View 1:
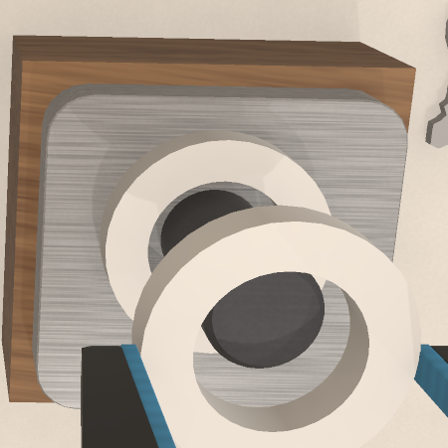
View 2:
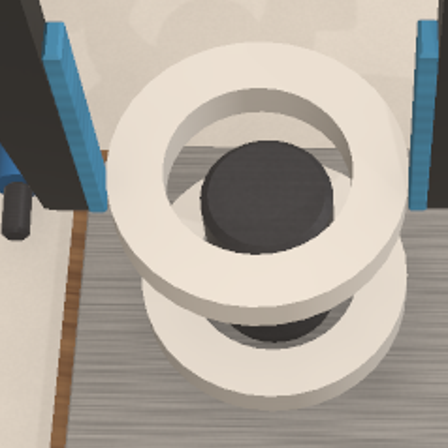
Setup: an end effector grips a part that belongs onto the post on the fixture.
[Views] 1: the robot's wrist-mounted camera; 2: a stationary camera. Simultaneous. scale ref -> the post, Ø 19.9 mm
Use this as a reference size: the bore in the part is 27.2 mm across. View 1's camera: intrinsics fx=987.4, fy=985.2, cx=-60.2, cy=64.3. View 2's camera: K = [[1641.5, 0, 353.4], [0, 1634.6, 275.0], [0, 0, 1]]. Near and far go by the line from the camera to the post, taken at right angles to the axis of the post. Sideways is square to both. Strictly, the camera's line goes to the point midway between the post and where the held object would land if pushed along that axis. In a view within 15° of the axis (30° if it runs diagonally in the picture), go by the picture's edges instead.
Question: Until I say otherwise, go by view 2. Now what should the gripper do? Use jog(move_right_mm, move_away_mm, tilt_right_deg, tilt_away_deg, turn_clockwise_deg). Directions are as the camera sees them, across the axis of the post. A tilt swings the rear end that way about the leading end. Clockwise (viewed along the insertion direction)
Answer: jog(1.0, 1.0, -2, 1, 0)
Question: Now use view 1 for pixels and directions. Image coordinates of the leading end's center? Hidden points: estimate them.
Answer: (265, 331)
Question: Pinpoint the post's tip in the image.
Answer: (266, 316)
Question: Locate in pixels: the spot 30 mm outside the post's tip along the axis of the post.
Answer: (339, 422)
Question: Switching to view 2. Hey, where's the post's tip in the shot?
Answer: (266, 193)
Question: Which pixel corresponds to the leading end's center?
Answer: (259, 191)
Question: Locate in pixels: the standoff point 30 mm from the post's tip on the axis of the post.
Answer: (254, 85)
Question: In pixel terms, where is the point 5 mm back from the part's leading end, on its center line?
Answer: (258, 175)
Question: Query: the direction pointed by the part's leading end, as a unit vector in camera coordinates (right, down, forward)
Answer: [-0.03, 0.42, 0.91]
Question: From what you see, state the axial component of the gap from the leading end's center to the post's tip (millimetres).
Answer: 3 mm
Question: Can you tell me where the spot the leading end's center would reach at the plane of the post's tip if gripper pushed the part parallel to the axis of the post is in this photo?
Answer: (260, 200)
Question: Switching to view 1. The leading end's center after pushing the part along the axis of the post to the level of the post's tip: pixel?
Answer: (260, 323)
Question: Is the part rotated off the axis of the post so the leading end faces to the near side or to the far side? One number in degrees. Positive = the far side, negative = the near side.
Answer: -1
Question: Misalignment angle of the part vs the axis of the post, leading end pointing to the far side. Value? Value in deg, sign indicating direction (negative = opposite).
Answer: -1
